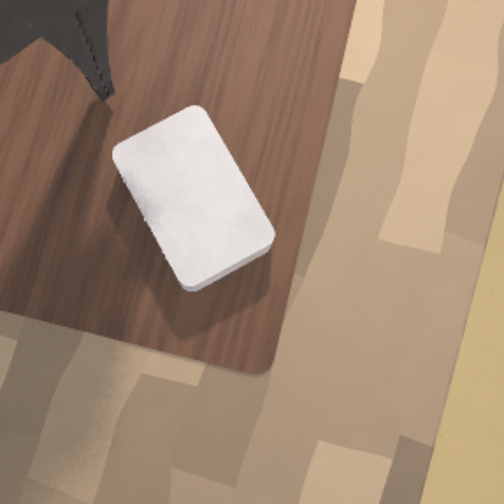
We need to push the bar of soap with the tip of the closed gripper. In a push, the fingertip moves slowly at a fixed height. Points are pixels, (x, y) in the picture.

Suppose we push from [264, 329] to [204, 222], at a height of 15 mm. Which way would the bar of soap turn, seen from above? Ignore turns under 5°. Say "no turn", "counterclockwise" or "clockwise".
no turn
